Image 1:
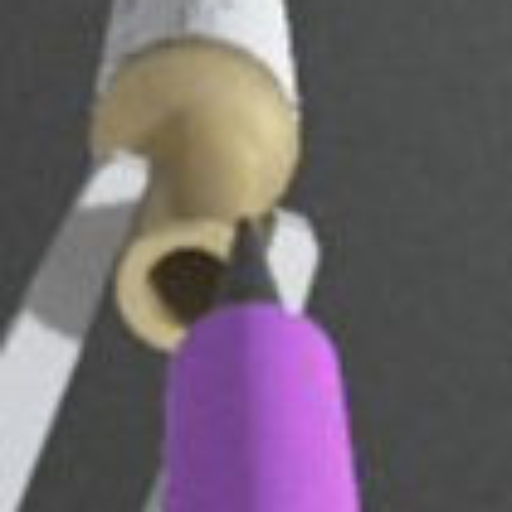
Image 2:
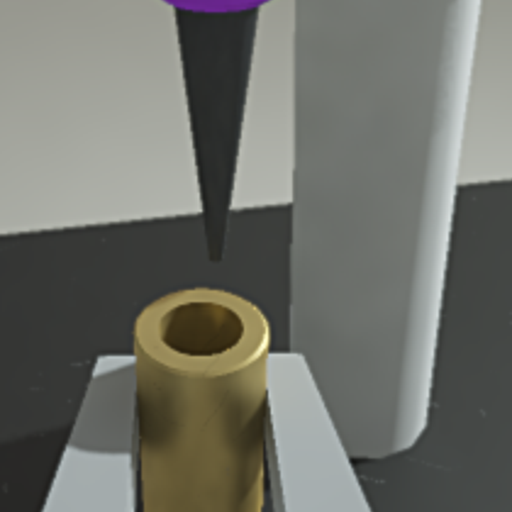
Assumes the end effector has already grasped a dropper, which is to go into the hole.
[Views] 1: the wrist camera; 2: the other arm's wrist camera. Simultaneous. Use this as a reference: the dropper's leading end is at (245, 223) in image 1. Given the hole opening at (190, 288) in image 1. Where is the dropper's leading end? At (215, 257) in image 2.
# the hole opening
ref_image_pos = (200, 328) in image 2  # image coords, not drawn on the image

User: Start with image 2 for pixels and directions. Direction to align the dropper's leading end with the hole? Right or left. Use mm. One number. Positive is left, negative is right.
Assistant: 1.9
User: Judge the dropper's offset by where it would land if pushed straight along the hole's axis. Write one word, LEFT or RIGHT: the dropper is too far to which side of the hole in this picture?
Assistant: RIGHT
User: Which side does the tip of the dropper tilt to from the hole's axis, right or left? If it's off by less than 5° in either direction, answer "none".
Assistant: none
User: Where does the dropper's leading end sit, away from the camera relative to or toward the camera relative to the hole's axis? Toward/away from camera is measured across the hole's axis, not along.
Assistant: Away
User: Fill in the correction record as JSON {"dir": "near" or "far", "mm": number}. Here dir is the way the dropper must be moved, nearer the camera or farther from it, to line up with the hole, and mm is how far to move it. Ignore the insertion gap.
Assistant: {"dir": "near", "mm": 10.6}
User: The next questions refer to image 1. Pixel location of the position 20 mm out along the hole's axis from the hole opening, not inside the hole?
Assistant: (187, 371)
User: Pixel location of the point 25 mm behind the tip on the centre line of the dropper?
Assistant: (249, 324)
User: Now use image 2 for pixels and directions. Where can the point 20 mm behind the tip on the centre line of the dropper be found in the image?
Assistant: (216, 117)
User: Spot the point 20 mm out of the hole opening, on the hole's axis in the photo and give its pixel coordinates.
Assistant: (199, 184)
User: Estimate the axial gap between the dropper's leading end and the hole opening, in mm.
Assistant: 2.9
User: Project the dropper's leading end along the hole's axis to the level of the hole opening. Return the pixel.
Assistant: (215, 276)
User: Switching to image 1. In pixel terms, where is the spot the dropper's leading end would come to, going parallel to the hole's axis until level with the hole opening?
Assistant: (244, 213)
